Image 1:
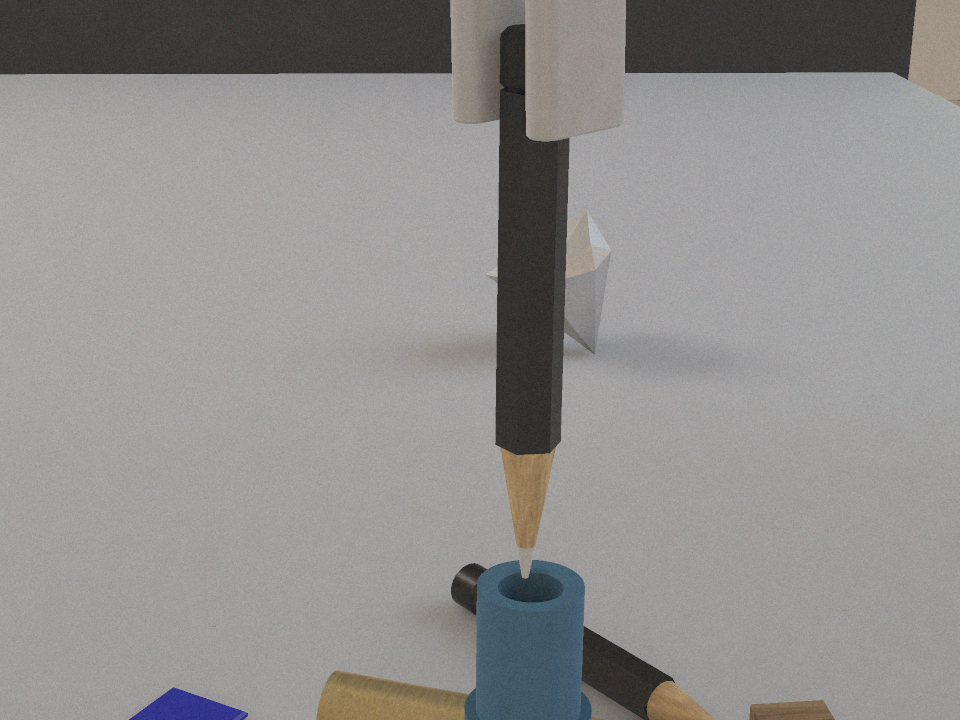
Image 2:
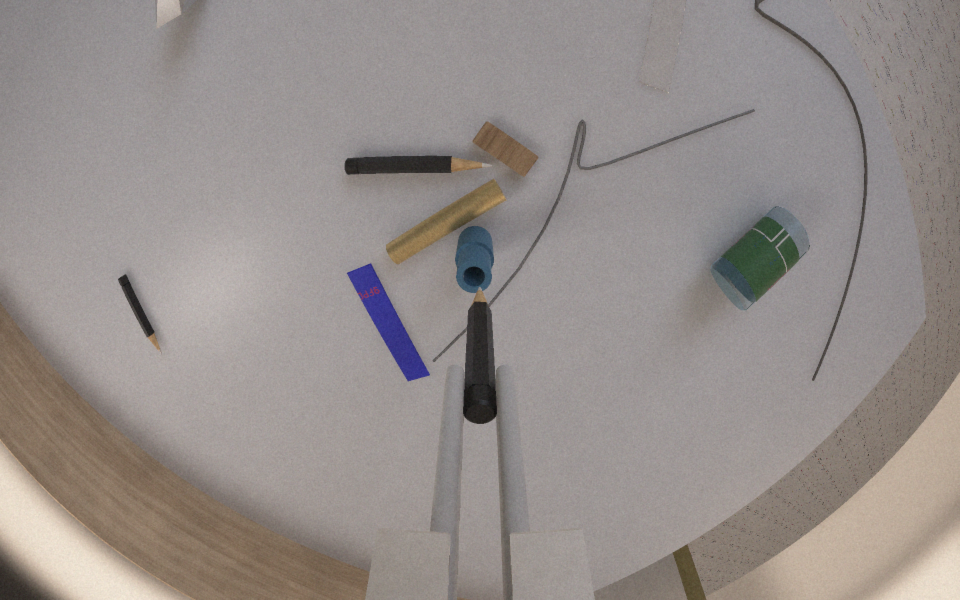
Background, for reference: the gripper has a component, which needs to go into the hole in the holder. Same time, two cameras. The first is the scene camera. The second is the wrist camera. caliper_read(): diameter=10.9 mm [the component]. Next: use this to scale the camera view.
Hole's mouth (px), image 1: (530, 584)
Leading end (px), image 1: (525, 576)
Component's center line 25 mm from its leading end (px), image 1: (528, 440)
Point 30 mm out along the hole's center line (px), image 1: (534, 424)
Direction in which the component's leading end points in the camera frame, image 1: [-0.01, 0.94, 0.34]
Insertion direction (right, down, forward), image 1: [-0.01, 0.94, 0.34]
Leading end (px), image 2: (479, 287)
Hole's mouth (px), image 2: (474, 277)
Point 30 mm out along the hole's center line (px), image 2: (473, 304)
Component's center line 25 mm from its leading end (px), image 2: (479, 311)
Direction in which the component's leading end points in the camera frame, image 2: [0.00, -0.46, 0.89]
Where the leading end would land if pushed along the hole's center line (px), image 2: (479, 284)
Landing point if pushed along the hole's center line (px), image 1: (524, 598)

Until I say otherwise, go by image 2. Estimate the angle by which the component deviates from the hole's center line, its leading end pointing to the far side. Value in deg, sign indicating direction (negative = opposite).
0

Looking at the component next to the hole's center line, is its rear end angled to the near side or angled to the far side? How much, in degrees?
0 degrees

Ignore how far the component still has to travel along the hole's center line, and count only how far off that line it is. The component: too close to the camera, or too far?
Too far

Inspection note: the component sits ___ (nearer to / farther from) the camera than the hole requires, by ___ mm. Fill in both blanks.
Farther from, 4.1 mm

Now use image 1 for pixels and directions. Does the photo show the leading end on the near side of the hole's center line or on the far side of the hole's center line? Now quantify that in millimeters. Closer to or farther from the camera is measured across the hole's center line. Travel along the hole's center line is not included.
Near side, 5.0 mm

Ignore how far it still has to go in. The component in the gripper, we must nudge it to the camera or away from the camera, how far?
Away from the camera, 5.0 mm.
